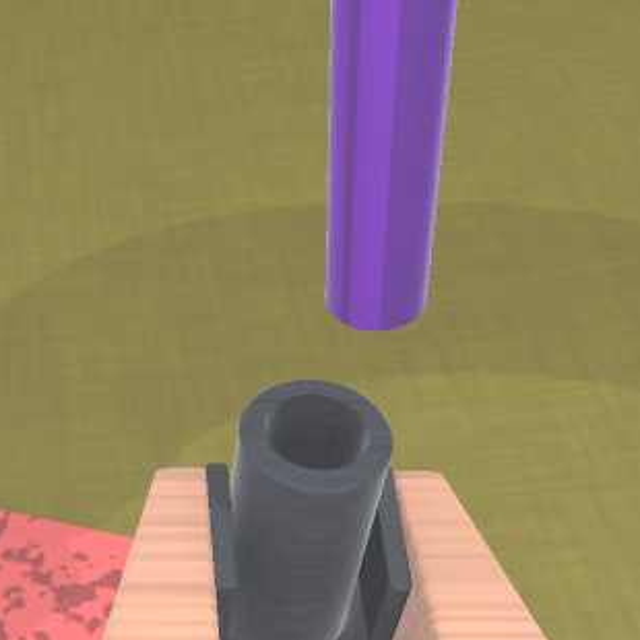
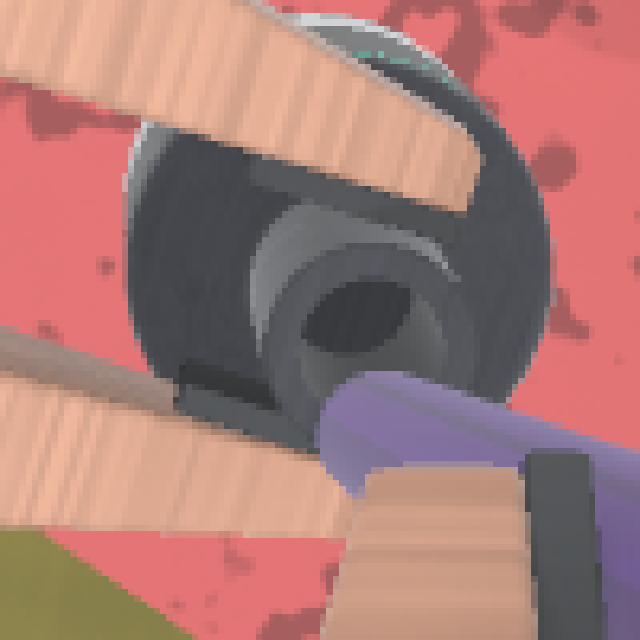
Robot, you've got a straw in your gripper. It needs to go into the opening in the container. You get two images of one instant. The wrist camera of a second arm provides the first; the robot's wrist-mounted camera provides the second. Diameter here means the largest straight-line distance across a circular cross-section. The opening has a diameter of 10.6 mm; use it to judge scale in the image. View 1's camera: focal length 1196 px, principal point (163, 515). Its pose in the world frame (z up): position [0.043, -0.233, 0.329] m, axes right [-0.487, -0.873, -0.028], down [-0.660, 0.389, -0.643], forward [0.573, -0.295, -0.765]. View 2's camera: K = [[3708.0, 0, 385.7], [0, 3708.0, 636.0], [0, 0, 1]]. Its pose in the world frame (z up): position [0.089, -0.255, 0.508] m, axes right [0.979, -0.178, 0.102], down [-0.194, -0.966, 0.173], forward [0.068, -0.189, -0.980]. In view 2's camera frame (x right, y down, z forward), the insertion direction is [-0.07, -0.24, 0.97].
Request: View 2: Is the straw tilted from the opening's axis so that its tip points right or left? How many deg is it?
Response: left, 2°

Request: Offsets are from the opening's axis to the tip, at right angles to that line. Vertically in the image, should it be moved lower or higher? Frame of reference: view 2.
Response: Higher

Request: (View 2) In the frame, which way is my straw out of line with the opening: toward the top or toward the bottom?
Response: bottom

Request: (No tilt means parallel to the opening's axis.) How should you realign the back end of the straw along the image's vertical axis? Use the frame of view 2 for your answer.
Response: Tilt it down

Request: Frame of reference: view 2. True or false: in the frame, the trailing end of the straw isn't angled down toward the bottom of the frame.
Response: True
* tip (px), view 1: (375, 297)
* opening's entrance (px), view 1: (316, 431)
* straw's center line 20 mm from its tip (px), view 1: (387, 100)
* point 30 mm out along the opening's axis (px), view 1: (368, 179)
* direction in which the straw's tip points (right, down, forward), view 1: [0.09, 0.62, 0.78]
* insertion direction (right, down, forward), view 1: [-0.04, 0.63, 0.77]
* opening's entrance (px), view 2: (371, 351)
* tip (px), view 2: (383, 436)
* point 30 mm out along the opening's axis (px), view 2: (401, 426)
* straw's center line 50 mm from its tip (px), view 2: (472, 483)
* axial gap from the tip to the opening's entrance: 17.1 mm
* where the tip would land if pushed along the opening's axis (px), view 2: (367, 393)
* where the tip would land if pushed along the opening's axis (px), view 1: (345, 427)

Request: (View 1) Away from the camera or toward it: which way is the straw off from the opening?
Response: away
